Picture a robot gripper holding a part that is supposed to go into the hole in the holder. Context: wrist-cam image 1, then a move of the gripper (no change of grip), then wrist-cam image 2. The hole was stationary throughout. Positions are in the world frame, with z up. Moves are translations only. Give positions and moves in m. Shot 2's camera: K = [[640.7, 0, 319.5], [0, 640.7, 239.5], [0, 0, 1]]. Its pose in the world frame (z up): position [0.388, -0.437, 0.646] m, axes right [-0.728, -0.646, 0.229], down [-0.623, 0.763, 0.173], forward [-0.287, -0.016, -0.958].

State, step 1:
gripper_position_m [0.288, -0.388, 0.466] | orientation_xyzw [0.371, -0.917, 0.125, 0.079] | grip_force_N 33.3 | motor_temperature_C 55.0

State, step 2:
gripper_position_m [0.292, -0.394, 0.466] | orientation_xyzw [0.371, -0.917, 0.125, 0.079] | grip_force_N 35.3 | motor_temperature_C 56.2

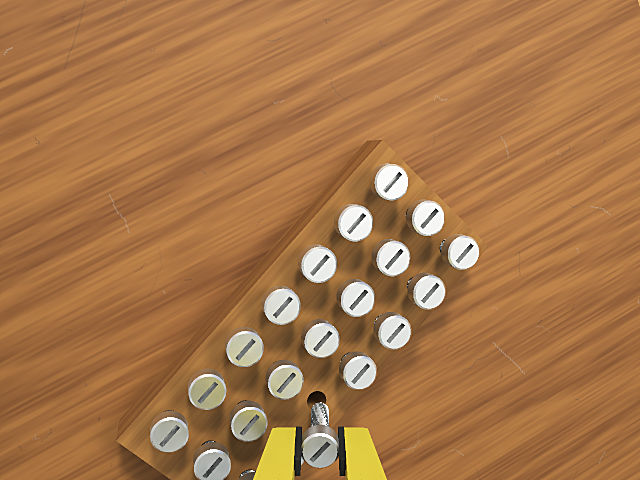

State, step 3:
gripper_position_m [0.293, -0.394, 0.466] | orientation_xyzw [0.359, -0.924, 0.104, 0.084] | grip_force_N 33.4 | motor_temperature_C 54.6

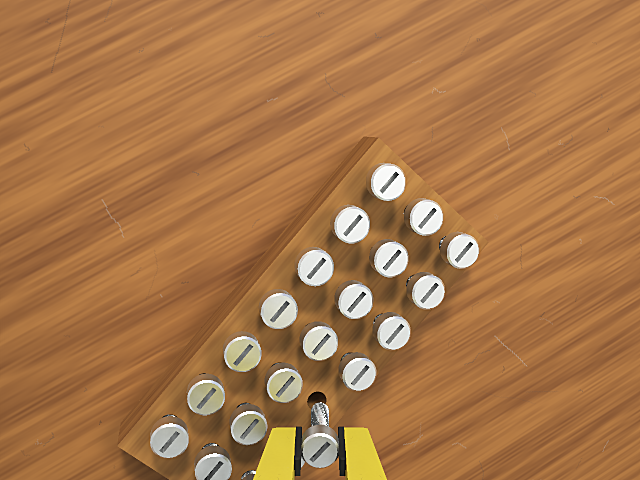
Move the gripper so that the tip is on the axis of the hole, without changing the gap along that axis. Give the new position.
[0.295, -0.395, 0.466]
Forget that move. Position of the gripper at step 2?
[0.292, -0.394, 0.466]
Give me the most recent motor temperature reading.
54.6 C
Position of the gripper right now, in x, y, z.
[0.293, -0.394, 0.466]
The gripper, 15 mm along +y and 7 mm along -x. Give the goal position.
[0.286, -0.379, 0.466]
